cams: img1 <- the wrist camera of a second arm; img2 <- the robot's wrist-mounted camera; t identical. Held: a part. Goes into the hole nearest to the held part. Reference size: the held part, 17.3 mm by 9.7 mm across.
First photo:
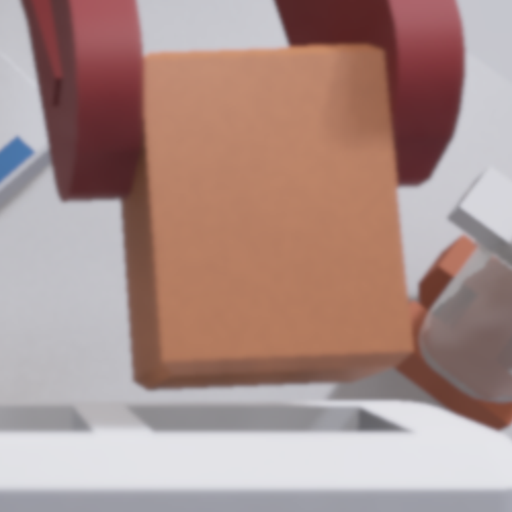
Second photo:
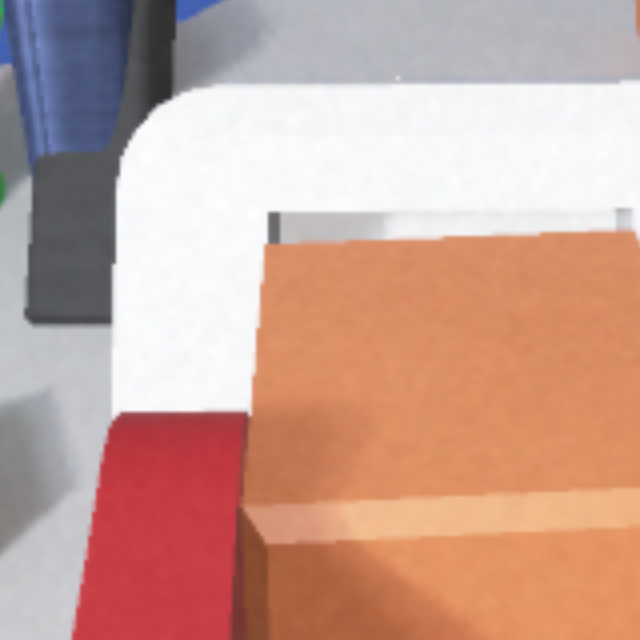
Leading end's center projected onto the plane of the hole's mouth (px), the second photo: [450, 318]
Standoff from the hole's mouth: 2.9 mm
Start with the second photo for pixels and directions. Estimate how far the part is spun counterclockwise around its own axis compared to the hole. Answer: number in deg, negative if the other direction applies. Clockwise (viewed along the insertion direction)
1
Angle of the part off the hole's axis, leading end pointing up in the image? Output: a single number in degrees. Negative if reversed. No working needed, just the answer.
17
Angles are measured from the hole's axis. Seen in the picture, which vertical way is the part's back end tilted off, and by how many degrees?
Down, 17°
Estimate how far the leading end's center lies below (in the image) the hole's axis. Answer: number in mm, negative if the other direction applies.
-0.2
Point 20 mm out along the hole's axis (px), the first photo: [277, 137]
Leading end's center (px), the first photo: [266, 379]
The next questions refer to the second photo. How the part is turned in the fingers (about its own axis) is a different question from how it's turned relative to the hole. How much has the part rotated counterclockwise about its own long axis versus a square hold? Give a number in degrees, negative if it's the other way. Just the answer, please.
1
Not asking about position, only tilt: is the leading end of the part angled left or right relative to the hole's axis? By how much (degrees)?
Left, 3°
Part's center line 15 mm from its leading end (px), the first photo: [249, 178]
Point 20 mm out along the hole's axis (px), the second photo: [464, 403]
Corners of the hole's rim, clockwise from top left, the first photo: [124, 405], [359, 405], [417, 432], [153, 432]
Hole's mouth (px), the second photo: [452, 321]
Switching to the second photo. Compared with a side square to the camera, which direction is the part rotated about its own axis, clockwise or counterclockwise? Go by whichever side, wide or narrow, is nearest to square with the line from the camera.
Clockwise
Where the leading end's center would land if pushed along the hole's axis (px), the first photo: [264, 418]
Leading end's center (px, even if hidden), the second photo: [451, 327]
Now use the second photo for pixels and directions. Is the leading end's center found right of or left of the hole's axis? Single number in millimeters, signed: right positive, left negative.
-0.1
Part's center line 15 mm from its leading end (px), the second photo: [477, 506]
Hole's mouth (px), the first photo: [262, 418]
